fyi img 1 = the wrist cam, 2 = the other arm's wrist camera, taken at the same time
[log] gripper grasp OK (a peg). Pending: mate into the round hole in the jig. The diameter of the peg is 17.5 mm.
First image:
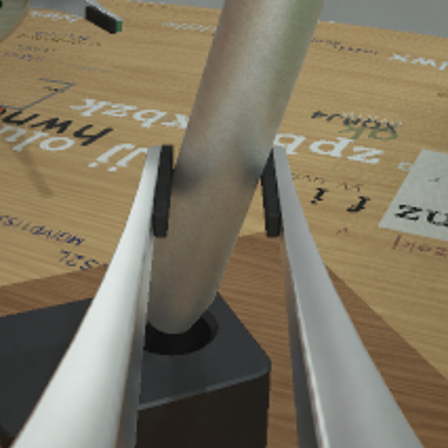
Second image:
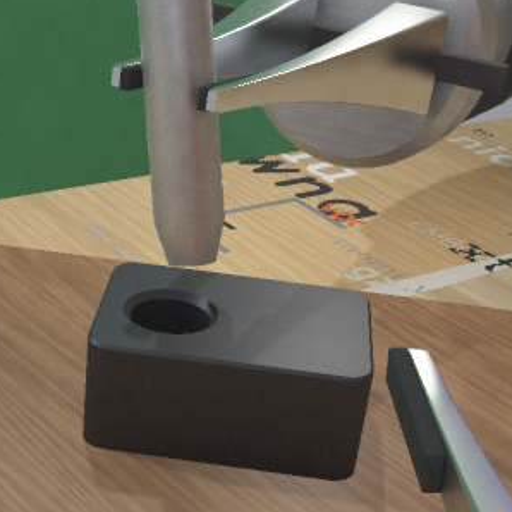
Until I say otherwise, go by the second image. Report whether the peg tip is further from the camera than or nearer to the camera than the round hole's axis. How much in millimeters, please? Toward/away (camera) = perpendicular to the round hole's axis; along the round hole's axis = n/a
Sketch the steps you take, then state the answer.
The second image: tip at (192, 262), round hole at (170, 310)
The first image: tip at (169, 315), round hole at (172, 327)
Let g be the gap along the axis, d the offset away from the second image's camera, and s the offset to the right in the second image
s ≈ 4.1 mm
In the second image it looks 12.4 mm out along the axis: 0.89 g + 0.46 d = 12.4
In the first image it looks 2.8 mm out along the axis: 0.8 g - 0.55 d - 0.23 s = 2.8
Solving: g = 10.0 mm, d = 7.7 mm
=> Further, 7.7 mm

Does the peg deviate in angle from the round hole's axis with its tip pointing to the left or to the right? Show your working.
Tip at (192, 262)
50 mm back along its center line: (177, 53)
If it were straight, that would be at (212, 61)
The difference has a component of 35.7 px to the left
At about 4.31 px/mm, that's 35.7 / 4.31 = 8.3 mm
Its rear end leans asin(8.3 / 50) = 10° that way, so its tip points to the right
=> Right

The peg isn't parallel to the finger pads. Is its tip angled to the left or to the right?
Right

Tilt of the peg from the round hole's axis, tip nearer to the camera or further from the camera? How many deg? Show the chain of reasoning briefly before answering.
If it were straight, the peg would be seen about 65° from end-on
It's seen about 81° from end-on
Its rear end leans 81 - 65 = 16° further from the camera, so its tip points nearer to the camera
=> Nearer, 16 deg
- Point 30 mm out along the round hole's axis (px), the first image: (168, 225)
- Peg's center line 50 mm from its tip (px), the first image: (226, 145)
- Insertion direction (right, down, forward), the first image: [0.00, 0.91, 0.41]
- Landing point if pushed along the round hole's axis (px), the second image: (188, 298)
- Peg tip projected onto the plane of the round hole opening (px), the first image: (170, 348)
